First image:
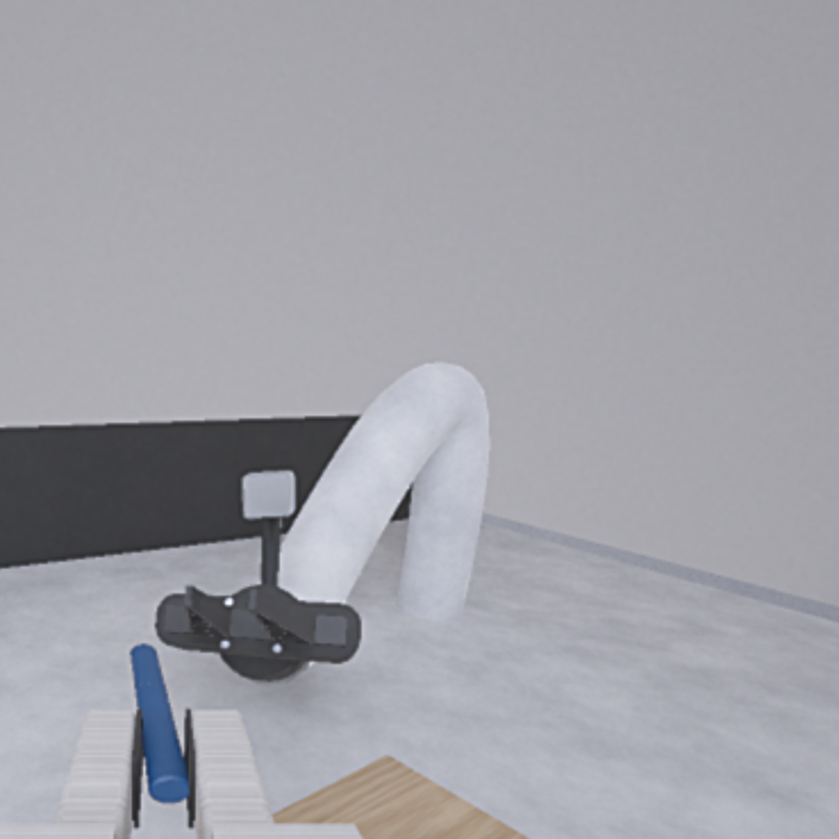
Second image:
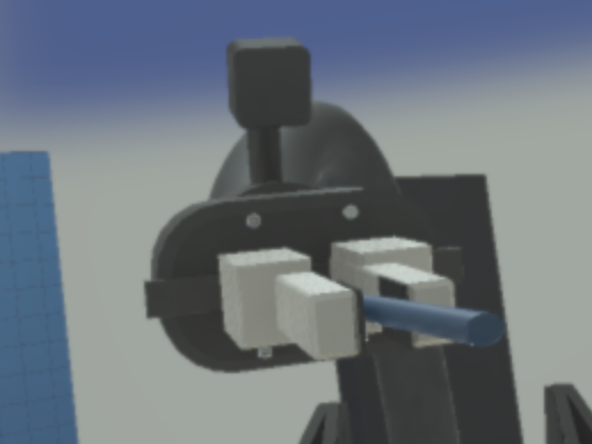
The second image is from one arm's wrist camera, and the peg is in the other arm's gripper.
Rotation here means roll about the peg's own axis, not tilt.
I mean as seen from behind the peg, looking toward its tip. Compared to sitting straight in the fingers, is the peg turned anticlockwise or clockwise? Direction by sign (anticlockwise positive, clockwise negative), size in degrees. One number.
-3

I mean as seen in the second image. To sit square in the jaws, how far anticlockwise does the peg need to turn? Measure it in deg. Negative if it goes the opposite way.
-3

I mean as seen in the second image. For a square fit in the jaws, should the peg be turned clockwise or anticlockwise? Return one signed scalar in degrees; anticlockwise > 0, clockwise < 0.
-3

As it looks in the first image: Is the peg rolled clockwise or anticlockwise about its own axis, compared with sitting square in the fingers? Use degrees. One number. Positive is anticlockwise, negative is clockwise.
-3
